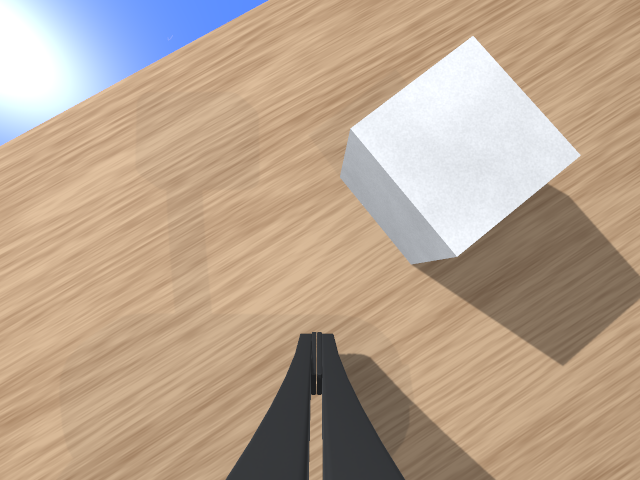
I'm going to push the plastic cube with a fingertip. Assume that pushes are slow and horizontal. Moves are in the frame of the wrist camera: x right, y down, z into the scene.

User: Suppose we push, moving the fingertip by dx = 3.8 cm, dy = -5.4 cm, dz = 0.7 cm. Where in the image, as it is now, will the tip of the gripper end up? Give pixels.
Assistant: [401, 213]

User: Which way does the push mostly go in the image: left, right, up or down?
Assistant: up

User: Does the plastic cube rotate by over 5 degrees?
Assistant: No.
